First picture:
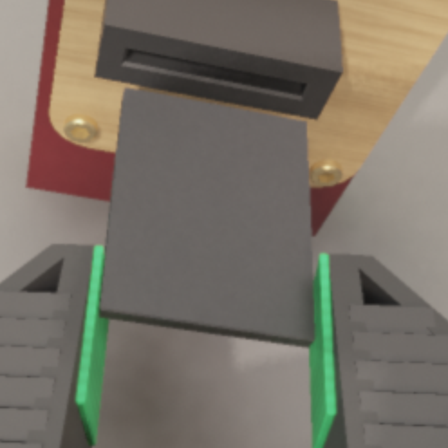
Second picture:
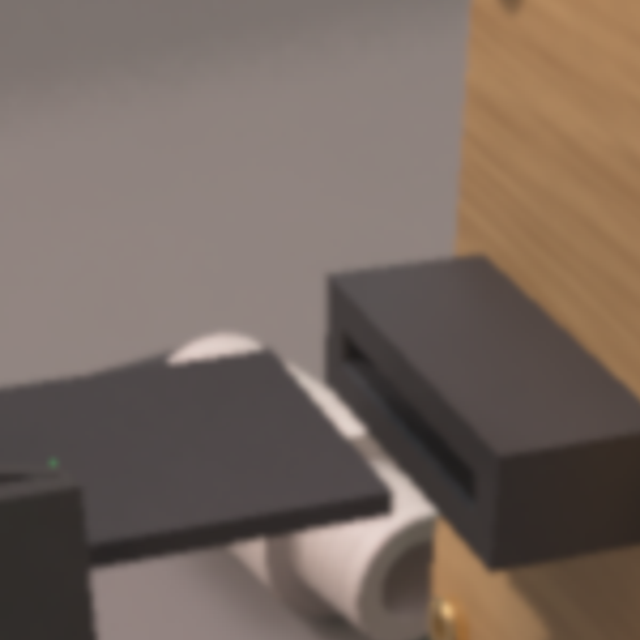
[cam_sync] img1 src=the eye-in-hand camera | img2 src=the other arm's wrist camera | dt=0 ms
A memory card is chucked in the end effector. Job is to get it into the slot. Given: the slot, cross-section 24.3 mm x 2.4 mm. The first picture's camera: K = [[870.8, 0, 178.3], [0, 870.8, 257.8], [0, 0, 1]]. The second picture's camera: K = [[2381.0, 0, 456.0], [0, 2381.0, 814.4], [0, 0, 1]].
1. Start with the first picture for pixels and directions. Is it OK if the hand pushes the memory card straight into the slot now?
Yes. It's lined up and straight, so slide it straight in.
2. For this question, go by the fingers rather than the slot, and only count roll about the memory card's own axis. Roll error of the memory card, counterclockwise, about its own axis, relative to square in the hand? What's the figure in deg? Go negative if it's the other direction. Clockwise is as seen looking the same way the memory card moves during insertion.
-13
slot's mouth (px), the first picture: (216, 75)
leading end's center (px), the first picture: (215, 108)
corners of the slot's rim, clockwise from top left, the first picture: (127, 50), (307, 86), (301, 98), (124, 63)
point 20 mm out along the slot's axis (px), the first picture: (212, 196)
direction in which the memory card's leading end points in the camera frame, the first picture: [0.05, -0.84, 0.54]
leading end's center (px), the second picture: (331, 428)
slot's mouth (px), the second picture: (404, 417)
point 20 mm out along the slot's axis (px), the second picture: (153, 457)
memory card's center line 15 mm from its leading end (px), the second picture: (140, 458)
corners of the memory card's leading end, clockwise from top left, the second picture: (272, 347), (396, 490), (395, 516), (272, 371)
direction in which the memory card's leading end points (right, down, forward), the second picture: [0.90, -0.21, 0.37]
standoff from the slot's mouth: 6 mm
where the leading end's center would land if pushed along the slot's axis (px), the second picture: (404, 416)
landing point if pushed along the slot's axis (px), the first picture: (216, 74)
